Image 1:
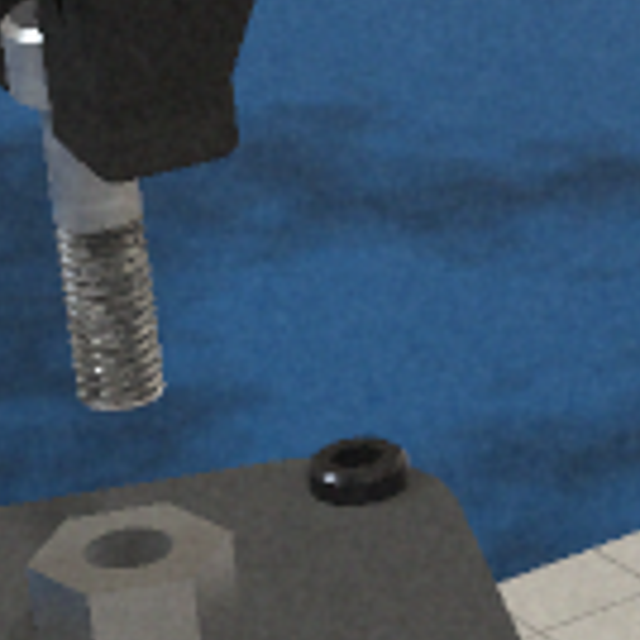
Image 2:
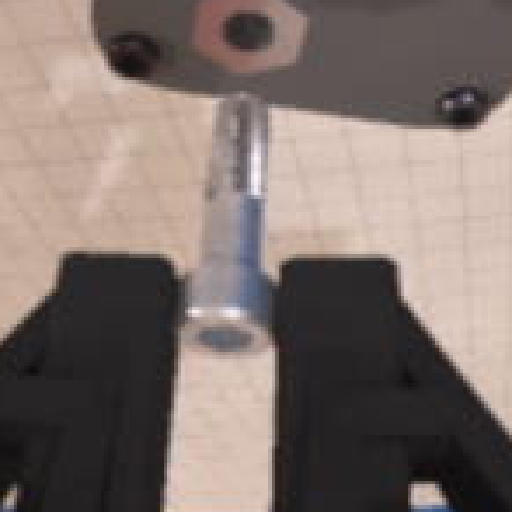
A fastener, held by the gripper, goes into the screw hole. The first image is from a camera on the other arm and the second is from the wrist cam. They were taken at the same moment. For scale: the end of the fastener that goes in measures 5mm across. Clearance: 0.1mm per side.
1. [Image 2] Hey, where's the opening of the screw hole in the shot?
[248, 32]
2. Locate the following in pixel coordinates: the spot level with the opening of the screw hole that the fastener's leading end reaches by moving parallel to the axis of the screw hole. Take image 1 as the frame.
[141, 544]
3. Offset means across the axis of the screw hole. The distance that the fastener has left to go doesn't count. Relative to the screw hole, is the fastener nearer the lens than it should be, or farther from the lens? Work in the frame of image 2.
Farther
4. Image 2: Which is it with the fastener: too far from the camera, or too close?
Too far from the camera, 0.8 mm.
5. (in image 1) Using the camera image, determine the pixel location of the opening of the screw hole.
[128, 548]
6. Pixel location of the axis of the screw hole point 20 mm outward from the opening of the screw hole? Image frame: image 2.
[233, 201]
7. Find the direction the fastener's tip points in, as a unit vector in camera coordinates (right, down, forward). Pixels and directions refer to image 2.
[0.00, -0.68, 0.73]
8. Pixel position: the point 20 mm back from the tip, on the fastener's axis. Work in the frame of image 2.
[226, 308]
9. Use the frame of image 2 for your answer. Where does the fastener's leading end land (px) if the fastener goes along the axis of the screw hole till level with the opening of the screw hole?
[249, 38]
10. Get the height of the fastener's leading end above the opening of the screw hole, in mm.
9.4 mm
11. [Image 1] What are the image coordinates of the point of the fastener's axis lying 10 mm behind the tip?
[99, 227]
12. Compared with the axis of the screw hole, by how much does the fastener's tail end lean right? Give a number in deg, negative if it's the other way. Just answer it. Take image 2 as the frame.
0
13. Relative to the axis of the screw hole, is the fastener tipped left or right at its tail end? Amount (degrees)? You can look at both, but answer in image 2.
0°
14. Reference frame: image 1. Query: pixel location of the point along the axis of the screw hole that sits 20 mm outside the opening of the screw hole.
[84, 221]
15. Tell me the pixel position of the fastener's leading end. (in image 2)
[242, 110]
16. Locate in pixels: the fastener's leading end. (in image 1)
[121, 393]
